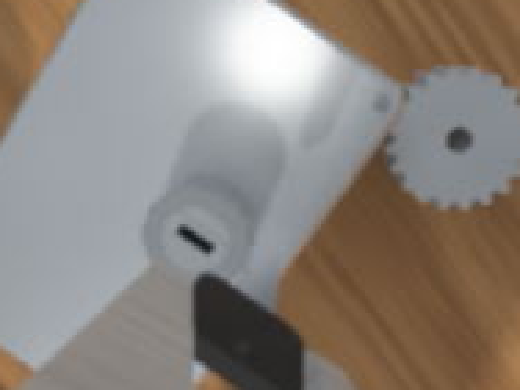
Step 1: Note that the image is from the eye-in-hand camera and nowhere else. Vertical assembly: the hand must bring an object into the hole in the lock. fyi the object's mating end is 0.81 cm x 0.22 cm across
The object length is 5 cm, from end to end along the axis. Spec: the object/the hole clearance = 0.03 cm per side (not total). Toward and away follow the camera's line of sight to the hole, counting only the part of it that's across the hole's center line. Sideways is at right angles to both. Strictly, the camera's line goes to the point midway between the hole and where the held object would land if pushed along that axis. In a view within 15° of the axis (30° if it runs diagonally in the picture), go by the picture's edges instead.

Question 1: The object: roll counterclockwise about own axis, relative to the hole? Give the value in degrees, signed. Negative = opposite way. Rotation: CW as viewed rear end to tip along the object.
0.0
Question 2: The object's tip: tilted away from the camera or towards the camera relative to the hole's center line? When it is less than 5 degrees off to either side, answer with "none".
none
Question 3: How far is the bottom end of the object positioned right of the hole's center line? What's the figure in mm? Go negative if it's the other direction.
14
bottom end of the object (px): [263, 245]
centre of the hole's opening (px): [195, 239]
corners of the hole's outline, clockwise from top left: [182, 222], [216, 246], [208, 256], [175, 233]
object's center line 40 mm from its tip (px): [242, 336]
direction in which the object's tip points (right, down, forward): [0.09, -0.18, 0.98]
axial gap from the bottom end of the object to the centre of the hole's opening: 2 mm
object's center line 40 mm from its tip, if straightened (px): [241, 336]
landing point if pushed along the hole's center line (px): [264, 242]
